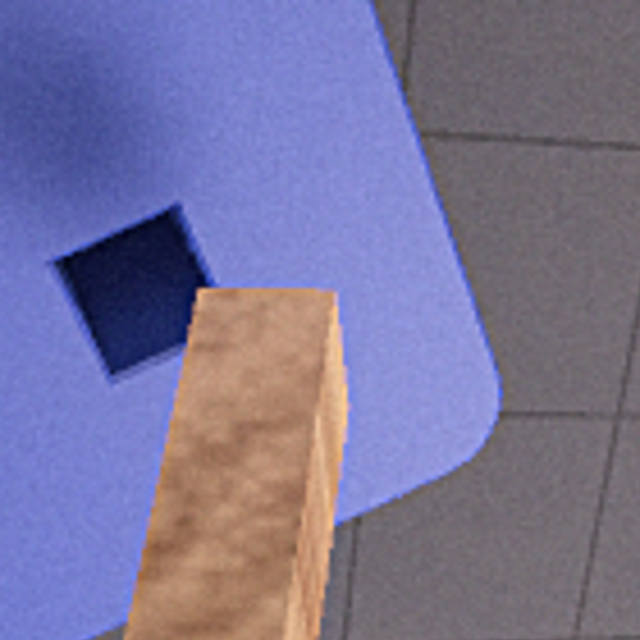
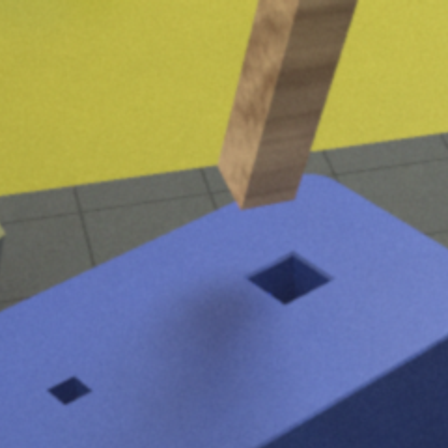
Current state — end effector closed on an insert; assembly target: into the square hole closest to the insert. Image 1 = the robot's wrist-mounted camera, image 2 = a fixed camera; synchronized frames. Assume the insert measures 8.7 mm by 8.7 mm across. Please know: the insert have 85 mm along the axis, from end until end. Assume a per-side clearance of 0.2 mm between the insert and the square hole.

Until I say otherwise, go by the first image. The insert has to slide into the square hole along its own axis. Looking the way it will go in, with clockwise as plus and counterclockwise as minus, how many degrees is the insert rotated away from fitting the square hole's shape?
+15°
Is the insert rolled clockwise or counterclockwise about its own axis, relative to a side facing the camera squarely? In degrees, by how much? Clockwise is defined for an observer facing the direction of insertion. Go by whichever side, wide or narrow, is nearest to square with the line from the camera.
16° counterclockwise
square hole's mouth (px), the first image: [143, 296]
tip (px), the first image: [276, 346]
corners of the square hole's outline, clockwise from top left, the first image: [54, 264], [175, 209], [228, 326], [113, 378]
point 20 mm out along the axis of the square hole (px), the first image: [211, 436]
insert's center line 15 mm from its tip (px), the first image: [251, 489]
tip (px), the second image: [255, 183]
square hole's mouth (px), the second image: [289, 277]
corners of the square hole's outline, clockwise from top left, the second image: [246, 276], [292, 253], [331, 278], [285, 302]
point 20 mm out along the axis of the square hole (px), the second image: [282, 162]
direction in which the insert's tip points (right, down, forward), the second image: [-0.30, 0.52, 0.80]
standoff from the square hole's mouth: 13.5 mm
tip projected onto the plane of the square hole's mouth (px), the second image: [261, 259]
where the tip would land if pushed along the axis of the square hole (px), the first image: [227, 257]
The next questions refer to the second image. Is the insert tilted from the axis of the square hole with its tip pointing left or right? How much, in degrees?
13° left
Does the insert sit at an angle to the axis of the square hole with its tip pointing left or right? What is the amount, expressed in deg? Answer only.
13° left
